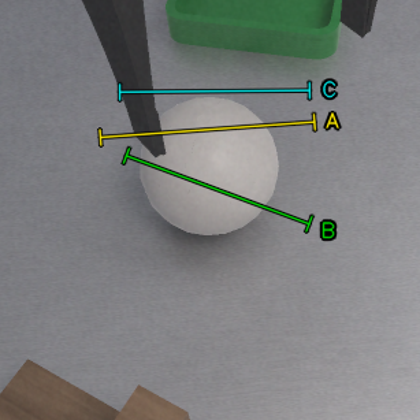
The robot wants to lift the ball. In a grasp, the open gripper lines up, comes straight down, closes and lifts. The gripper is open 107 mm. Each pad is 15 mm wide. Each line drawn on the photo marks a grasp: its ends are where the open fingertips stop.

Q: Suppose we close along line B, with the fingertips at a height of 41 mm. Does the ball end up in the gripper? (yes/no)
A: yes
